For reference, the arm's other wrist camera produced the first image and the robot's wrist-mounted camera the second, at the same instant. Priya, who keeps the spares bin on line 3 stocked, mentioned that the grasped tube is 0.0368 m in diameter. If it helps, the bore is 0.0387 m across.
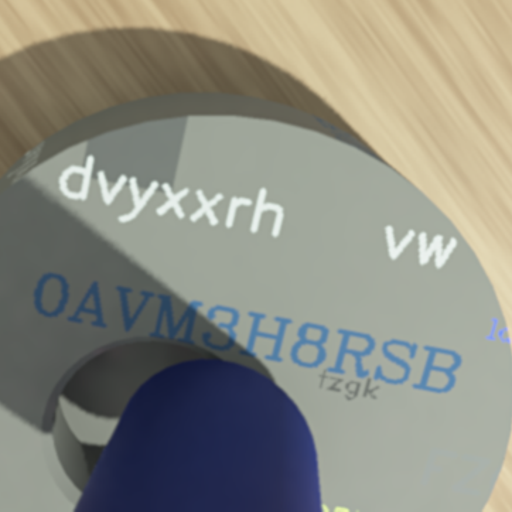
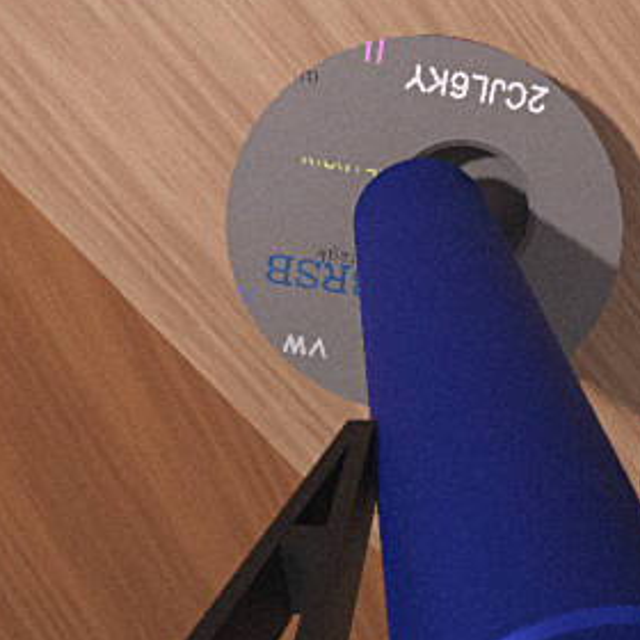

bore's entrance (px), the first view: (151, 438)
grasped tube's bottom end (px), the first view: (213, 457)
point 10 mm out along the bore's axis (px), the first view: (153, 470)
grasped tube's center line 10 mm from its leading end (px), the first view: (209, 481)
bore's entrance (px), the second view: (462, 213)
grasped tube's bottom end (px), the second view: (421, 220)
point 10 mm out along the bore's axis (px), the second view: (461, 222)
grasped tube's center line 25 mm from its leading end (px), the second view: (433, 261)
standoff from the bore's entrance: 6.1 mm
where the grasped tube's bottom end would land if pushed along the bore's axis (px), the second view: (423, 215)
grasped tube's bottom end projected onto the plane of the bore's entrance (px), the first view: (210, 438)
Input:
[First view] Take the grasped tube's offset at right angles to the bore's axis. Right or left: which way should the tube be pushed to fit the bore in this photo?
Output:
It should be pushed to the left.
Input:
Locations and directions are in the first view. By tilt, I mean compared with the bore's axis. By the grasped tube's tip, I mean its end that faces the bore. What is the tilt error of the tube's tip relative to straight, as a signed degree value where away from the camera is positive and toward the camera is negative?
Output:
+11°
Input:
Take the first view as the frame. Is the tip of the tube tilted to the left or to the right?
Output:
The tip is tilted to the right.
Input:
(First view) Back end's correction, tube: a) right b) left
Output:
a
